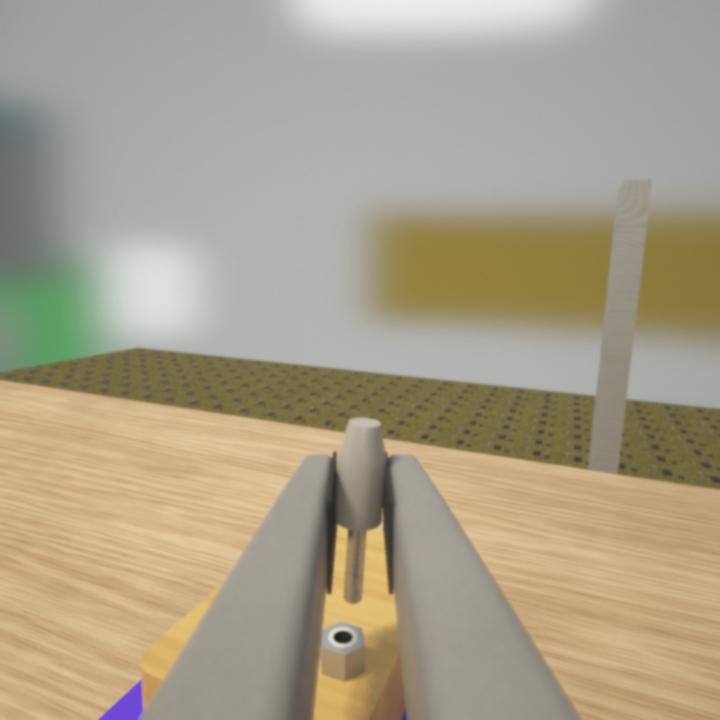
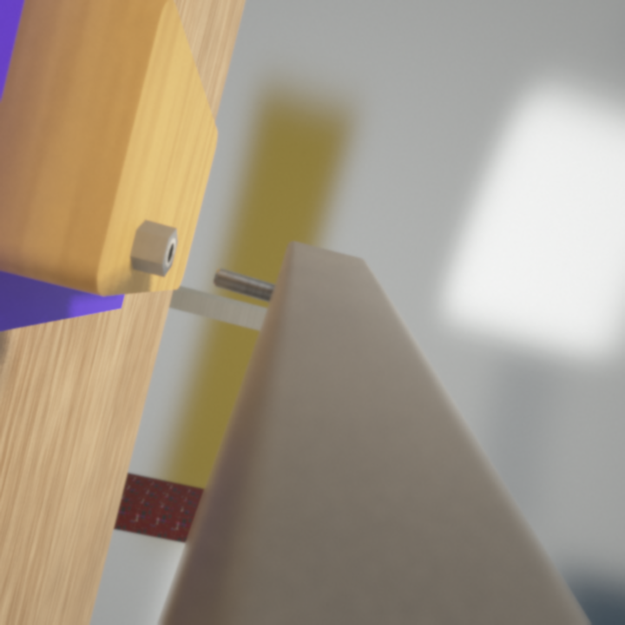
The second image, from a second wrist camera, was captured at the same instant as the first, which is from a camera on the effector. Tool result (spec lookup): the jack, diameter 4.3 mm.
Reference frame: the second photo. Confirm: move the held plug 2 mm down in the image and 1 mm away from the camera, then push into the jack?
Not yet. That move goes the wrong way. Move the held plug 2 mm up in the image and 1 mm away from the camera. Then push it straight in.
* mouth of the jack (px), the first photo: (342, 637)
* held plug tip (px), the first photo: (352, 600)
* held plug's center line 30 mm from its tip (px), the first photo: (361, 463)
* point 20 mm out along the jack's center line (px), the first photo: (344, 551)
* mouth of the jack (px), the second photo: (170, 252)
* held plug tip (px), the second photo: (215, 276)
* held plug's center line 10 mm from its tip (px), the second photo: (261, 290)
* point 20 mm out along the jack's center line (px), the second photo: (265, 277)
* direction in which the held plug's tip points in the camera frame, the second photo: [-0.95, -0.28, -0.13]
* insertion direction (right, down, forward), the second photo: [-0.96, -0.25, -0.11]
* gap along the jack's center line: 10 mm
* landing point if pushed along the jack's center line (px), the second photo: (166, 263)
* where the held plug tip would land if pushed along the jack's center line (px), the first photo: (351, 642)
